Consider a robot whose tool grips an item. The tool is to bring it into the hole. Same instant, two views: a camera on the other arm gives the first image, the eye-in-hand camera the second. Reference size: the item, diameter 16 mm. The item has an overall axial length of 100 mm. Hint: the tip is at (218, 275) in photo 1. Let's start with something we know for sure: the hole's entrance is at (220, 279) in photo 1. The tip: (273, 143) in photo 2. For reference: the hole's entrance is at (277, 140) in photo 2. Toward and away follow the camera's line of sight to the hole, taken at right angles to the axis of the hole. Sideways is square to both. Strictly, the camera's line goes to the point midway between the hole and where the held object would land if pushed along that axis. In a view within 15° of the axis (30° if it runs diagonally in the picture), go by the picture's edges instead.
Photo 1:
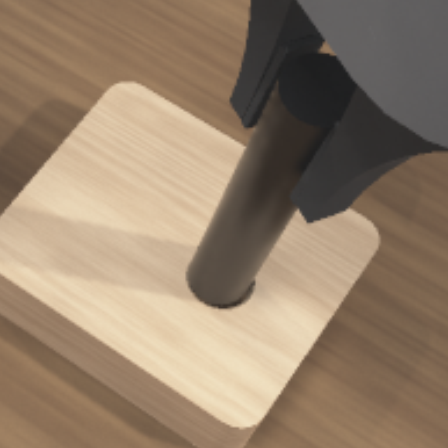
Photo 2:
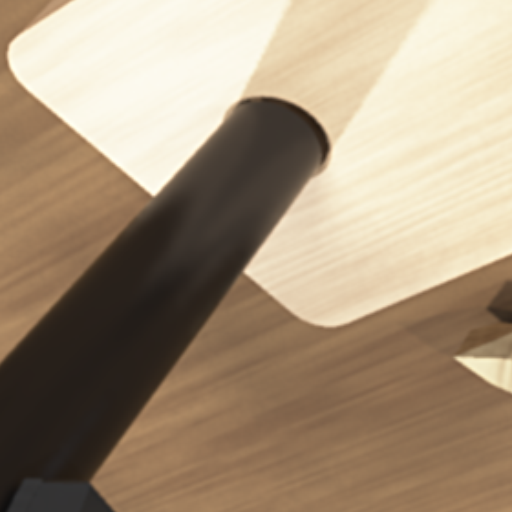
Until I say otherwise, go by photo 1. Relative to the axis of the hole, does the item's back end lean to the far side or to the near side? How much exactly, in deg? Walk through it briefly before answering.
If it were straight, the item would be seen about 31° from end-on
It's seen about 24° from end-on
Its back end leans 31 - 24 = 7° to the near side, so its tip points to the far side
=> Near side, 7 degrees
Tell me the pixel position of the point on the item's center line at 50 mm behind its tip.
(261, 197)
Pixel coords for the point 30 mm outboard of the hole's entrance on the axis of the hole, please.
(247, 221)
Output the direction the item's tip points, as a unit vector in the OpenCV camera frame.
[0.03, 0.37, 0.93]
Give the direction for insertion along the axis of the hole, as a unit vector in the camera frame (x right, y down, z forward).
[-0.01, 0.48, 0.88]
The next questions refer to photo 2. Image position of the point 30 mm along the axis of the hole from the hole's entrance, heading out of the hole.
(212, 263)
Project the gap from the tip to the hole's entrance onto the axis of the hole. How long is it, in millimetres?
2.0 mm
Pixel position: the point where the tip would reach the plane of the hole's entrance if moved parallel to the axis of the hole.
(277, 136)
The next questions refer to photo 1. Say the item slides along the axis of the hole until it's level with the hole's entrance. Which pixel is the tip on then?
(216, 279)
